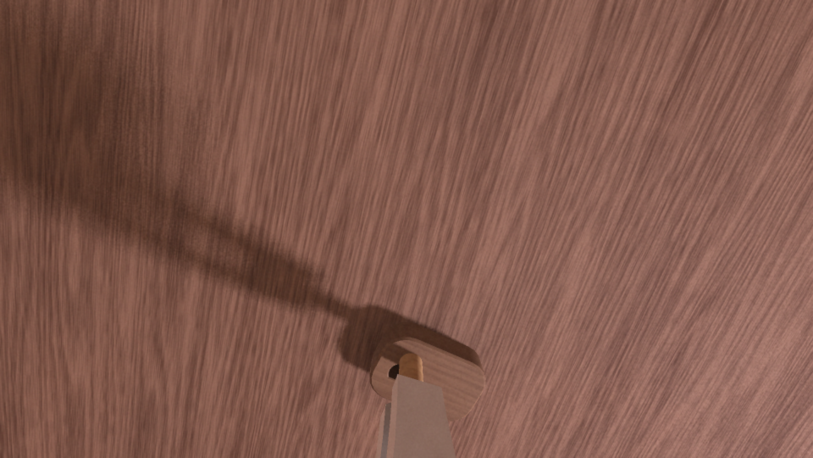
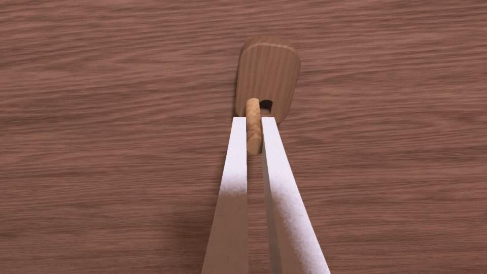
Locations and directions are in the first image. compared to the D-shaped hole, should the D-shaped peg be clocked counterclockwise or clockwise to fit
clockwise
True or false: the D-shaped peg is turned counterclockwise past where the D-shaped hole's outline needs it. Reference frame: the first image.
True
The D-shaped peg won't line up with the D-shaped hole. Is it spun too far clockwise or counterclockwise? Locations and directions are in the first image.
It's spun 6.4° too far counterclockwise.
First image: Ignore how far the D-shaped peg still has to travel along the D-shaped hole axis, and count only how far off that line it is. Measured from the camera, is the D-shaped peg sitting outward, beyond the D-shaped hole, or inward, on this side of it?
Inward
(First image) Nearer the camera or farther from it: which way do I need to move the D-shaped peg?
Farther from it.
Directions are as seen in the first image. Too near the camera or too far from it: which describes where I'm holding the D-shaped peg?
Too near the camera.
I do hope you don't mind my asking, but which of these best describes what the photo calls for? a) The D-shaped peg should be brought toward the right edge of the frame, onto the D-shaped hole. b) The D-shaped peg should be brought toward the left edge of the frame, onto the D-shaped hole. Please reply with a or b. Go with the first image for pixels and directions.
b
